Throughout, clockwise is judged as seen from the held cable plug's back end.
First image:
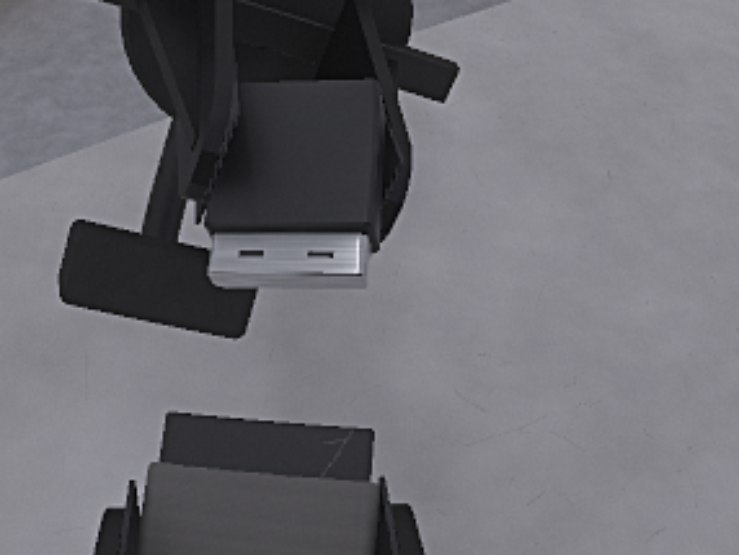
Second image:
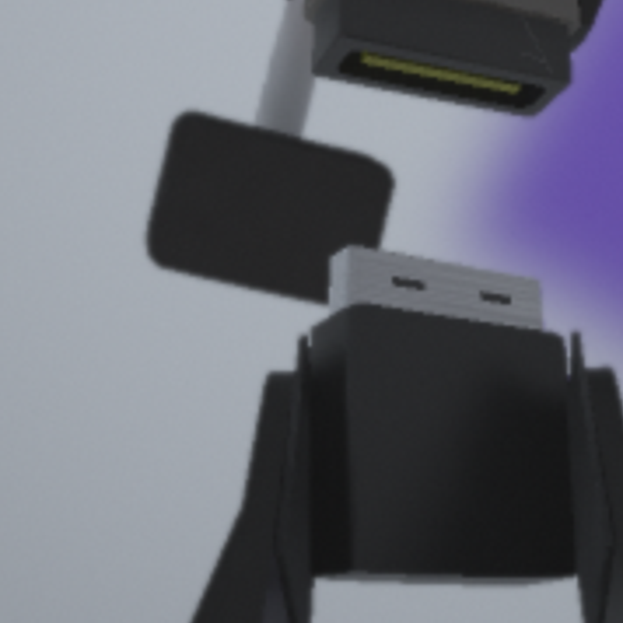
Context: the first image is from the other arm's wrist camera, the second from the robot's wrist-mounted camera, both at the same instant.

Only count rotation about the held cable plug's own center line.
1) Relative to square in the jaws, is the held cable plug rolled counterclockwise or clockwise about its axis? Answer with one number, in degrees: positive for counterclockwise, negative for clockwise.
-30
